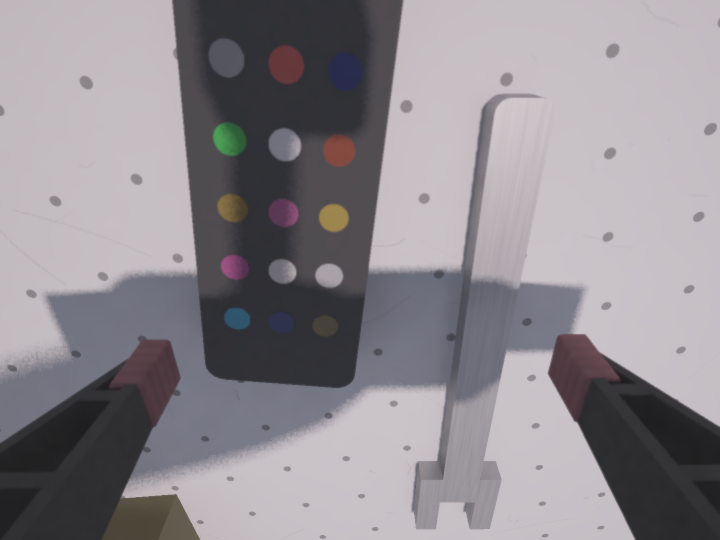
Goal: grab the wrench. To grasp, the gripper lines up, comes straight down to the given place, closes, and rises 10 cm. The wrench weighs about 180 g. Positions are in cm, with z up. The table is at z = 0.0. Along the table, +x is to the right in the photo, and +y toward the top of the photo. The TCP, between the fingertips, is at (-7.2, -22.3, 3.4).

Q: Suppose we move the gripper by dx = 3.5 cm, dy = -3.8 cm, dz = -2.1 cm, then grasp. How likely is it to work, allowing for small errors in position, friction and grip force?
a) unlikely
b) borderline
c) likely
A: a

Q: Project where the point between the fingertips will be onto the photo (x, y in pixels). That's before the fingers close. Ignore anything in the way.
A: (470, 405)

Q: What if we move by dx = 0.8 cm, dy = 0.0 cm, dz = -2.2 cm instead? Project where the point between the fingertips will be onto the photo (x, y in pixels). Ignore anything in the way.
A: (391, 306)

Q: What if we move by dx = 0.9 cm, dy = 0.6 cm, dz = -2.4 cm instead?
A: (395, 284)
